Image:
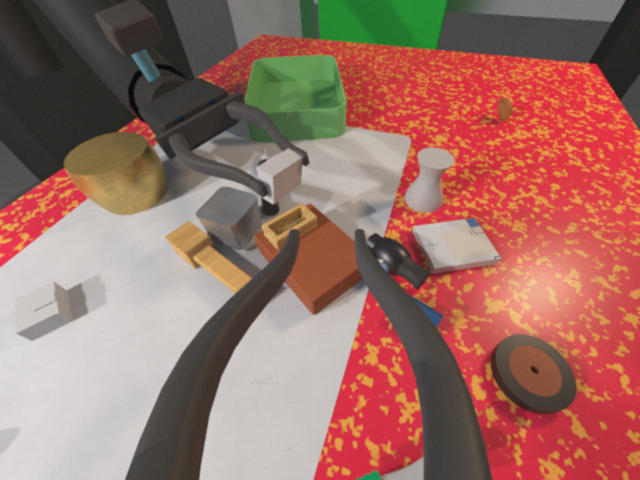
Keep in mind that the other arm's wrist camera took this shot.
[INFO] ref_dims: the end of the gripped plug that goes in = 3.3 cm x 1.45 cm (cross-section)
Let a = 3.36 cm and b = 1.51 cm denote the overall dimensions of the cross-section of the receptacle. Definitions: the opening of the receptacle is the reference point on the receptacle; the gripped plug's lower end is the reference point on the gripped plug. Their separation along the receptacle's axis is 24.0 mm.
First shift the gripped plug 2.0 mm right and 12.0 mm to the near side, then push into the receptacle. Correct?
Not yet. Tilt the gripped plug's top 9 degrees left, pivoting on its leading end. Twist it 16 degrees clockwise, as seen from its top. Then make that move, and push it straight in.

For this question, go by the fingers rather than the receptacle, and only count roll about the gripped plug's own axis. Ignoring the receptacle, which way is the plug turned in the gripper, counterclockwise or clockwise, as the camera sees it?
It's turned counterclockwise in the gripper.

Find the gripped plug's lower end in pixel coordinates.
(280, 190)

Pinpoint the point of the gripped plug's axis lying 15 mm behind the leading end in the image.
(280, 174)

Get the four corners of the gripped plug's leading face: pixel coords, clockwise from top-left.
(259, 196), (287, 177), (301, 184), (273, 204)

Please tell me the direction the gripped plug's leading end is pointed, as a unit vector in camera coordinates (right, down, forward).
[-0.13, 0.67, 0.73]

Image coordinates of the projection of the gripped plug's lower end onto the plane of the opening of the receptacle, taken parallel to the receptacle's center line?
(285, 211)

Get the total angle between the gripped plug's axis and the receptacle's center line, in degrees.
9
